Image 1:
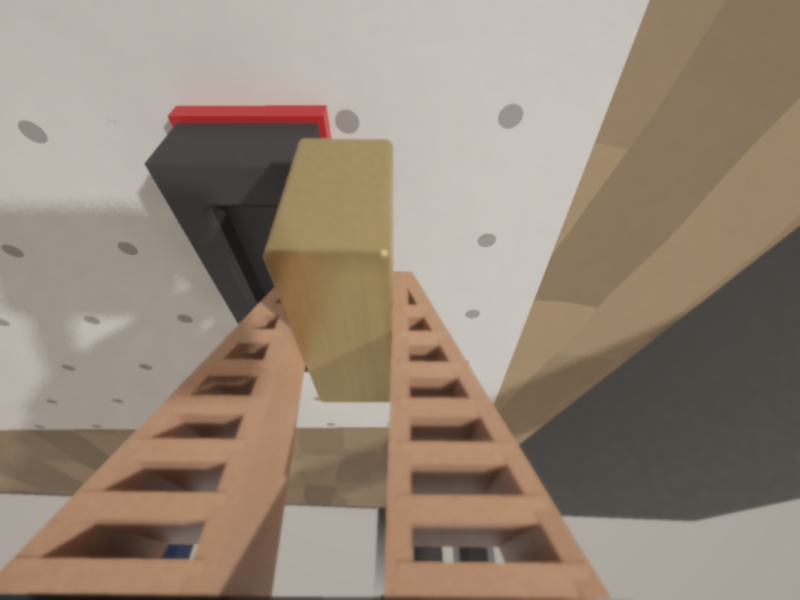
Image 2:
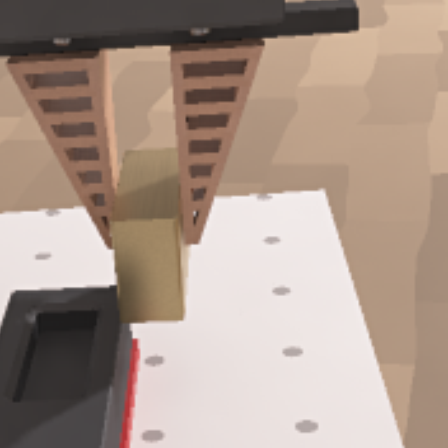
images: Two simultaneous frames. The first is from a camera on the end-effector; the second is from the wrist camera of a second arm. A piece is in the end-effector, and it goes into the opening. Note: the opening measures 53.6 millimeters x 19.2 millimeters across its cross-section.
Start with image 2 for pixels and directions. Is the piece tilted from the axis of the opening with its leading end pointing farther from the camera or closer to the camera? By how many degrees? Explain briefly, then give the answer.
If it were straight, the piece would be seen about 65° from end-on
It's seen about 64° from end-on
Its tail end leans 65 - 64 = 1° closer to the camera, so its leading end points farther from the camera
Final answer: farther, 1°
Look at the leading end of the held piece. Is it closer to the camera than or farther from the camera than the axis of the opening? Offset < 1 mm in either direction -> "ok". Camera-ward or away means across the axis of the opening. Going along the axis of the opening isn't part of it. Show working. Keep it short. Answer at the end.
Image 2: leading end at (157, 280), opening at (57, 347)
Image 1: leading end at (356, 241), opening at (274, 282)
Let g be the gap along the axis, d the offset away from image 2's camera, and s the offset to the right in image 2
s ≈ 31.1 mm
In image 2 it looks 15.7 mm out along the axis: 0.88 g + 0.47 d - 0.03 s = 15.7
In image 1 it looks -15.0 mm out along the axis: 0.78 g - 0.53 d - 0.33 s = -15.0
Solving: g = 7.9 mm, d = 20.6 mm
Final answer: farther
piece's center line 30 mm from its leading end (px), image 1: (345, 348)
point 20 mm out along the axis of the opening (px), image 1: (258, 336)
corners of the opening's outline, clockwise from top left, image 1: (207, 211), (283, 211), (319, 331), (267, 331)
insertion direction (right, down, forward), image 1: [0.01, -0.78, 0.63]
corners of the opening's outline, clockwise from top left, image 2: (35, 306), (98, 303), (81, 394), (9, 398)
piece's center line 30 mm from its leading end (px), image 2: (149, 182)
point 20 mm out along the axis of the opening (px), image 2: (47, 283)
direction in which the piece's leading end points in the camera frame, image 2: [0.08, 0.80, 0.59]
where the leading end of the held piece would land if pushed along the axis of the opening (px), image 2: (159, 304)
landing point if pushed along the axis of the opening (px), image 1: (359, 220)
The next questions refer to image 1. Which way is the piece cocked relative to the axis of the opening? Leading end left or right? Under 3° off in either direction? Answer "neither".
neither
